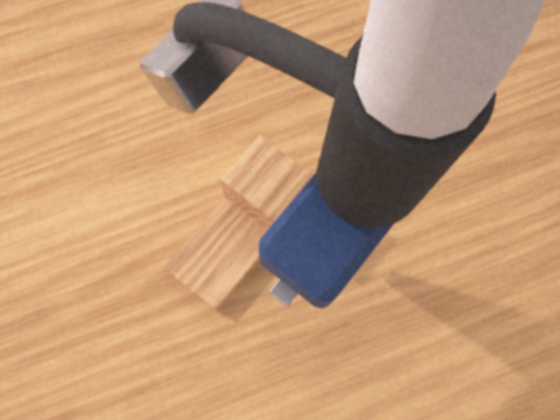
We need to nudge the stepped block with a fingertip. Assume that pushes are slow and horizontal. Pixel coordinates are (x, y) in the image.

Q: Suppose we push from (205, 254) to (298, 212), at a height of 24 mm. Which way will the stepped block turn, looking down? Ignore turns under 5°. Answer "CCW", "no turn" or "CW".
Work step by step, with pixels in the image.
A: In the image, it goes mostly right.
The center of mass is at (253, 208).
The push's line passes below the center of mass.
Pushing right, below the center of mass, turns it counterclockwise.
Answer: CCW
